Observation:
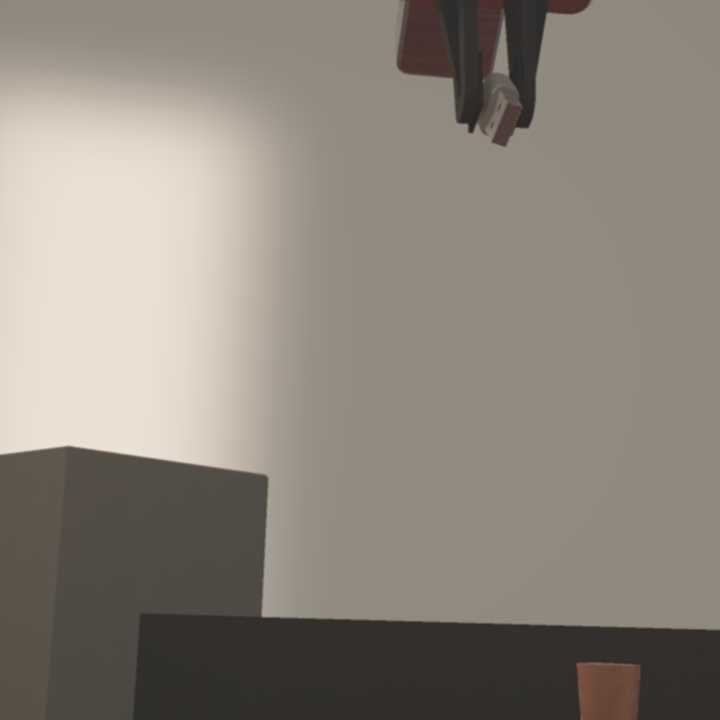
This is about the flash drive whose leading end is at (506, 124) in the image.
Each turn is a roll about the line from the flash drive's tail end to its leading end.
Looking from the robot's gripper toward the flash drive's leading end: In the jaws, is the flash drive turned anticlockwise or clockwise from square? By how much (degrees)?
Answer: 14° anticlockwise
